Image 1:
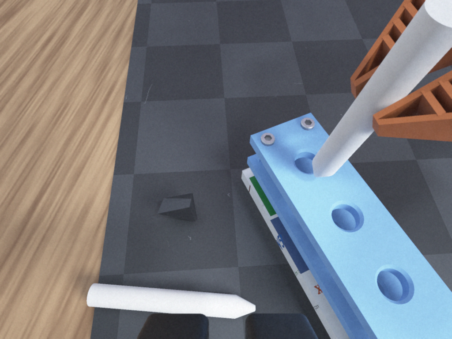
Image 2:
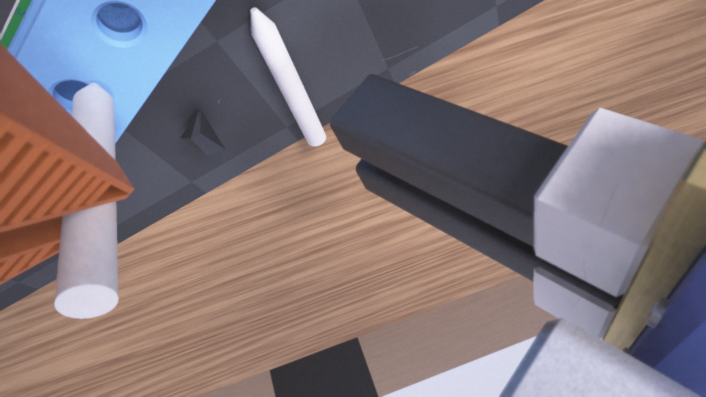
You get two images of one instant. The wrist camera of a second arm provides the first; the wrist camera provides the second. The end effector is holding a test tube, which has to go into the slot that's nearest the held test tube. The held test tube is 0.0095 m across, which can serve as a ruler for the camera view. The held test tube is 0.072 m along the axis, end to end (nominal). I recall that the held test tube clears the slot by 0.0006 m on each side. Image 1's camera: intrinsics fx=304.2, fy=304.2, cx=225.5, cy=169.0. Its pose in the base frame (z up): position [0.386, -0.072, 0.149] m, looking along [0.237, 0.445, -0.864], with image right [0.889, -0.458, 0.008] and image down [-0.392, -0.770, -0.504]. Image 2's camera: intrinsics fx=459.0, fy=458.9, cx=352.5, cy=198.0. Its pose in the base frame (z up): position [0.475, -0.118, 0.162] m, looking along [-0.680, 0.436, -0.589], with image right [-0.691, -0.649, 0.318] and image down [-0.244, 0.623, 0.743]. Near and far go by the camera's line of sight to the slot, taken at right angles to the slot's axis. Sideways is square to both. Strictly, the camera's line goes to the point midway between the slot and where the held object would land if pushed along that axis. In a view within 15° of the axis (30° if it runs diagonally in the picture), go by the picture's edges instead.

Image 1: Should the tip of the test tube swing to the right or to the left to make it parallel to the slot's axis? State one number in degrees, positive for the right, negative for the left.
5.6
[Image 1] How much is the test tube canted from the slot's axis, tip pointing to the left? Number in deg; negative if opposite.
5.6
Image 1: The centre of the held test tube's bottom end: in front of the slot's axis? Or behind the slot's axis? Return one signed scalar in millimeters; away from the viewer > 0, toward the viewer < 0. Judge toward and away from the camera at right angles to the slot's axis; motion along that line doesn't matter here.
-6.1
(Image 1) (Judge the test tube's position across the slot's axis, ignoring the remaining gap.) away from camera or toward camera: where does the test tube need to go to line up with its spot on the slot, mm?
away from camera, 6.1 mm
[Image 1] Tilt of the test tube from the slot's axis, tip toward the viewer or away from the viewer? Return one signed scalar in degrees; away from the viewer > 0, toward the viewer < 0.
1.1
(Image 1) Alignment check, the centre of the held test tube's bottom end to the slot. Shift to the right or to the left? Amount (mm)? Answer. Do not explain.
5.5 mm left
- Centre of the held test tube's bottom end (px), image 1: (316, 174)
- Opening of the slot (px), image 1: (308, 161)
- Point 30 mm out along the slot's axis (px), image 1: (329, 113)
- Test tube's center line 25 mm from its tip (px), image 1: (343, 141)
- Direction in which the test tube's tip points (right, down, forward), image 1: [-0.08, 0.44, 0.89]
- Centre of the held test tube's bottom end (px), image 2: (94, 86)
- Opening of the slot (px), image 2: (75, 98)
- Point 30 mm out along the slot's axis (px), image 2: (70, 174)
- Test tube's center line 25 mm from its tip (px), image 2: (92, 140)
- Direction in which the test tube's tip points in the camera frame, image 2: [-0.35, -0.67, 0.65]
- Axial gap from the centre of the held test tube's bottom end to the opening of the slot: 2.6 mm
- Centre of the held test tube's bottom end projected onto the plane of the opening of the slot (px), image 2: (94, 81)
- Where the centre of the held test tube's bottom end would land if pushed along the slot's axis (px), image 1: (314, 177)
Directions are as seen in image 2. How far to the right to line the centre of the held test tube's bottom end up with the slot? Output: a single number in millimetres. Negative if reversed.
-4.5
